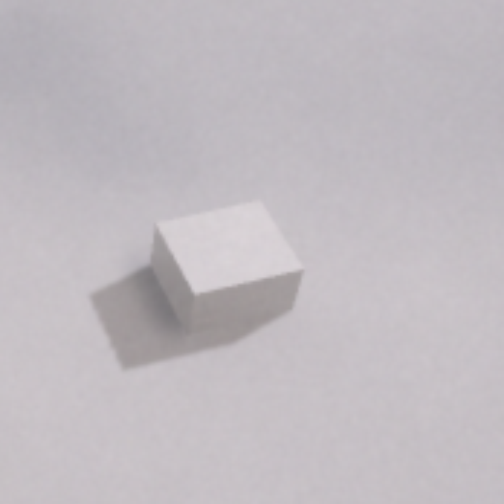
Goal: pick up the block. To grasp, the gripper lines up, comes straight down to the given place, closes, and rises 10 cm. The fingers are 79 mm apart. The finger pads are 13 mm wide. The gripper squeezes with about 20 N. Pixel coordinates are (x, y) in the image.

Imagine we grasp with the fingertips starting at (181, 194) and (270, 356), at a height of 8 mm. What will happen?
It's held firmly, and lifts cleanly.
